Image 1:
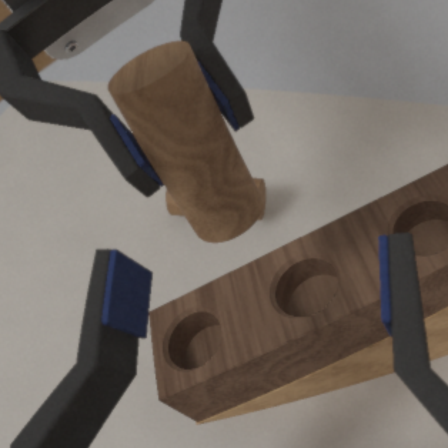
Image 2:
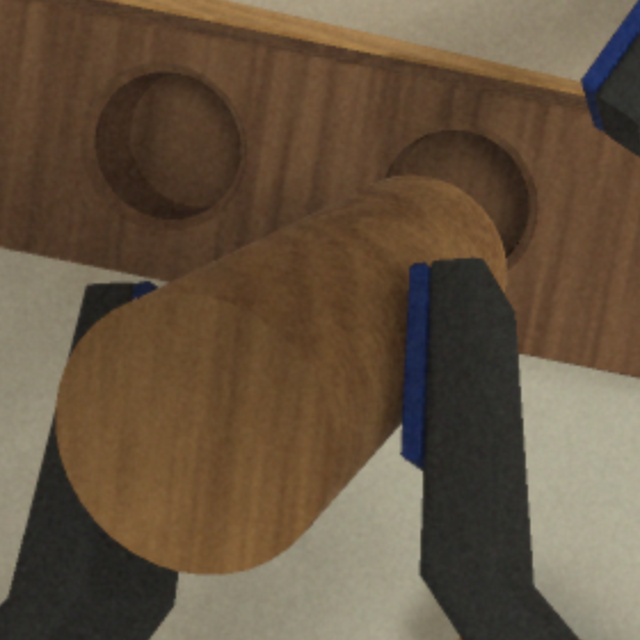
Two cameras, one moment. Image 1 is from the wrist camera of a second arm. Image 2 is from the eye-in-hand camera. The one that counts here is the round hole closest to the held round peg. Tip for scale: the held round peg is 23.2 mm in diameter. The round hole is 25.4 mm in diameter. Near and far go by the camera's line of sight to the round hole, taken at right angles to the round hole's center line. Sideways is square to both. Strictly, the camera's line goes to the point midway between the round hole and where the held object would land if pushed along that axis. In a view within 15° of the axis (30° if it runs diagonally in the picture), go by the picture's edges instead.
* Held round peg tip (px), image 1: [228, 213]
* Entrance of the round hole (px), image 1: [304, 284]
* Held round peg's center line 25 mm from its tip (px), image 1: [192, 150]
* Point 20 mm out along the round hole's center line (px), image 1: [281, 254]
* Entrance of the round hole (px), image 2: [452, 205]
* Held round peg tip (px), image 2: [415, 266]
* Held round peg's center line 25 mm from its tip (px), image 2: [334, 328]
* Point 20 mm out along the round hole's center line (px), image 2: [425, 228]
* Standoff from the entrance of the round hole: 49.1 mm
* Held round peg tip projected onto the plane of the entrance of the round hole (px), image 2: [486, 201]
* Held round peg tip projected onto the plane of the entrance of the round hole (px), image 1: [292, 294]
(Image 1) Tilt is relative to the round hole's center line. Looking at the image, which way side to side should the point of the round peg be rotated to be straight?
Right
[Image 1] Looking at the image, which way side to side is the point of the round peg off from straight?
Left
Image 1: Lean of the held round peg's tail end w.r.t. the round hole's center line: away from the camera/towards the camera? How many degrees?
1° away
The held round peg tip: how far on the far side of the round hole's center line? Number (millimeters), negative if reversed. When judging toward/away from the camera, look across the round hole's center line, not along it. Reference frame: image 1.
-0.4
